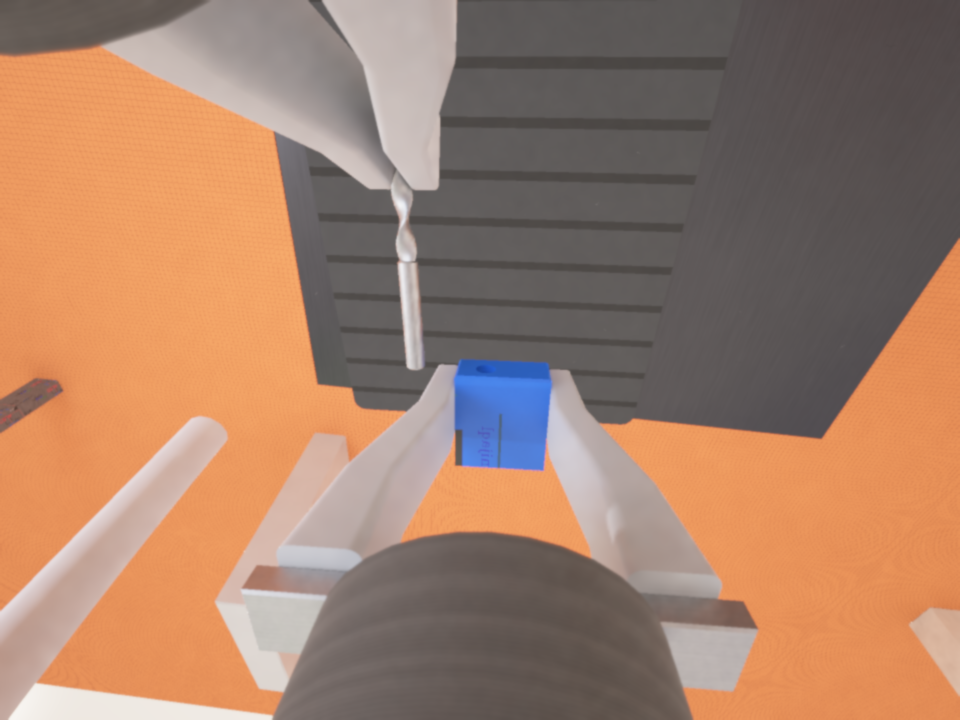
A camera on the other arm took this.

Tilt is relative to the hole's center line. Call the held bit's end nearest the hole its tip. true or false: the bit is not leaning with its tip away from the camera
true

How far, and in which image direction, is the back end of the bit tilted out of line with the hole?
1.9° to the left

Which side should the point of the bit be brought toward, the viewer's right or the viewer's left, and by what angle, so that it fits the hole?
The viewer's left, 1.9°

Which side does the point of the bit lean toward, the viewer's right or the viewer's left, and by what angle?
The viewer's right, 1.9°

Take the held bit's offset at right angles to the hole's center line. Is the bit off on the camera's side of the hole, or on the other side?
the camera's side

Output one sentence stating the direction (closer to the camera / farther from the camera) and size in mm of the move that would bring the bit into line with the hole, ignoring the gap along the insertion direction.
Move it 6 mm farther from the camera.

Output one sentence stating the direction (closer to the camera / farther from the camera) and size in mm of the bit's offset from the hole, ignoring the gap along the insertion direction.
The bit is 6 mm closer to the camera.

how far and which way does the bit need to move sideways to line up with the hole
23 mm right

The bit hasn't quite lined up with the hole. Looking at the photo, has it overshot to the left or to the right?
It has overshot to the left.
